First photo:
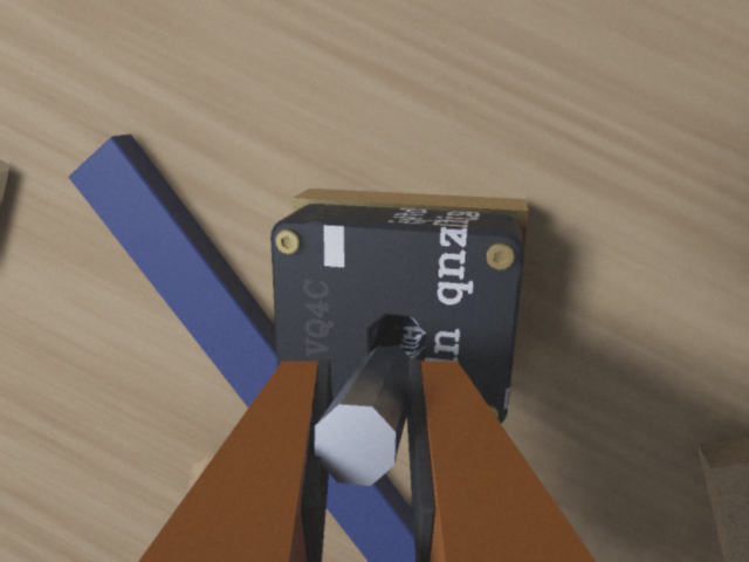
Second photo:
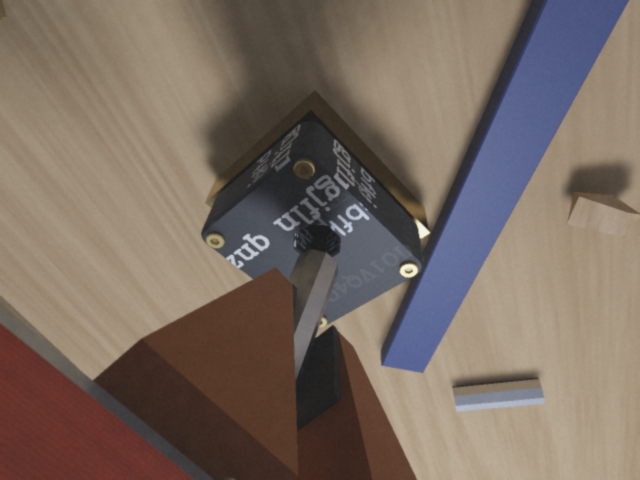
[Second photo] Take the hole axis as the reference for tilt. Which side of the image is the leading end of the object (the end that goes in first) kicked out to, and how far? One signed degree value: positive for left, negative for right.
-12°

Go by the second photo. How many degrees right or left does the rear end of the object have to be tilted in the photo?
12° right.

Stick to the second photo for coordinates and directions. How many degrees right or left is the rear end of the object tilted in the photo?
12° left.

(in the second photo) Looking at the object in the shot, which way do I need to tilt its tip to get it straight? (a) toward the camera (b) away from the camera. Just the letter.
b

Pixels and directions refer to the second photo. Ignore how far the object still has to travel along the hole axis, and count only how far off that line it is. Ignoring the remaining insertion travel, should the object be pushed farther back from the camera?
Yes.

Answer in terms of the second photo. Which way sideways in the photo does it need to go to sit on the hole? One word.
left

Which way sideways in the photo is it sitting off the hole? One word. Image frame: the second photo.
right
